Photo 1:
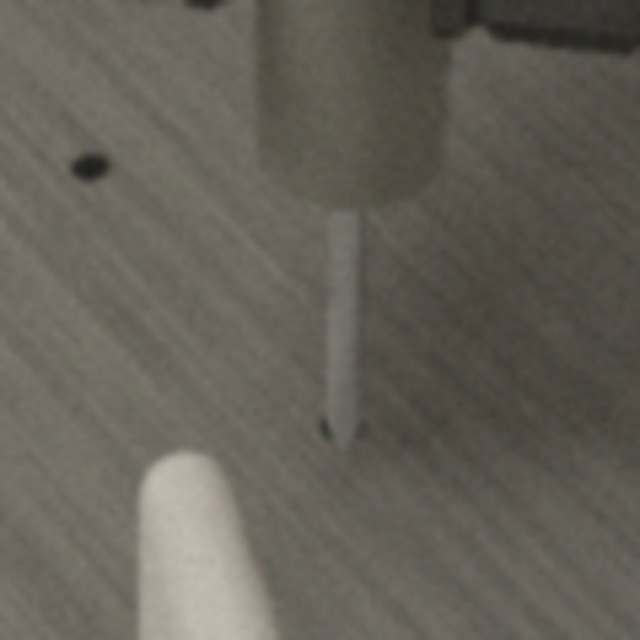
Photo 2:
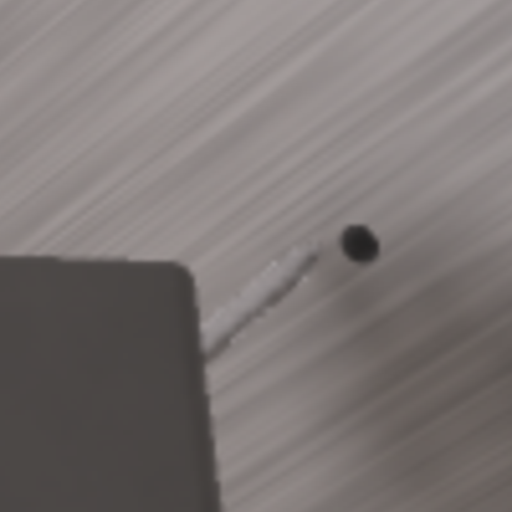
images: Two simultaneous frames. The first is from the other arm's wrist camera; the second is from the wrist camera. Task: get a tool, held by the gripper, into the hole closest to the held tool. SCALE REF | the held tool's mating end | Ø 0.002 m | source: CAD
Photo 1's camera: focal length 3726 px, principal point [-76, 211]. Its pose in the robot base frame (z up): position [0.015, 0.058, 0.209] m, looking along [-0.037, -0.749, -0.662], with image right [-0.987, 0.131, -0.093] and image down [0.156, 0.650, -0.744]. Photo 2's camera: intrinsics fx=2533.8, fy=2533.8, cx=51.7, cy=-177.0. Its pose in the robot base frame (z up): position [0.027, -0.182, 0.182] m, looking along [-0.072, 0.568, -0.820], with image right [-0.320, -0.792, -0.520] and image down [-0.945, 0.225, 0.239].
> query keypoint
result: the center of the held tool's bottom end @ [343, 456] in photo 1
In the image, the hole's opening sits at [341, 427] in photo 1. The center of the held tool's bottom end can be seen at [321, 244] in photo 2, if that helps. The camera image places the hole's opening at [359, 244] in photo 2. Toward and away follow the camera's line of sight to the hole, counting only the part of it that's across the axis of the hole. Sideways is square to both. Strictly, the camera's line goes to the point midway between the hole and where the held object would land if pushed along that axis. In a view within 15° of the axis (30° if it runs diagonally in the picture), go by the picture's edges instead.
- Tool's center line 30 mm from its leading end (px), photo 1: [351, 85]
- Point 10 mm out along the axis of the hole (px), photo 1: [337, 306]
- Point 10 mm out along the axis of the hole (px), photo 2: [289, 306]
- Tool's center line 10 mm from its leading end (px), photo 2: [244, 310]
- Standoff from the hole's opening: 0.2 mm
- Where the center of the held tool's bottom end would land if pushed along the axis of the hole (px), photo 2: [322, 243]
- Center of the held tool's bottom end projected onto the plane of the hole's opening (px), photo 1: [343, 458]
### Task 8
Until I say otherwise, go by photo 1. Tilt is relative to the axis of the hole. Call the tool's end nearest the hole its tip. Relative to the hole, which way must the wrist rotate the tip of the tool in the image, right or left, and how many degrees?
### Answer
Right, 1.9 degrees
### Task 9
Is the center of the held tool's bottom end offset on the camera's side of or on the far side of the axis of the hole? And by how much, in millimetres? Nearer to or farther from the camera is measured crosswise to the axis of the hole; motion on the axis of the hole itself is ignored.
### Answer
Camera's side, 2.7 mm
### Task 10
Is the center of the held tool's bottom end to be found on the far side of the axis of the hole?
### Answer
No
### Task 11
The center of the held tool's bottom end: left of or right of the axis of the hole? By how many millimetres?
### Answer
Right, 0.1 mm
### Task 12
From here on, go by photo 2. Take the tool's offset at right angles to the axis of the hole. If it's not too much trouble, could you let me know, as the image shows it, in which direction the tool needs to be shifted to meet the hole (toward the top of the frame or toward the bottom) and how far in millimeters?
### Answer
Toward the bottom of the frame, 1.6 mm
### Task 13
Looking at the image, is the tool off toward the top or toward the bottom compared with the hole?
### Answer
It's off toward the top of the image.
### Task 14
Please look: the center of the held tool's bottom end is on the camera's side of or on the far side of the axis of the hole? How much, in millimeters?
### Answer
Far side, 2.1 mm
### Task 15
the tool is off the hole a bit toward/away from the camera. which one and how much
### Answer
away, 2.1 mm
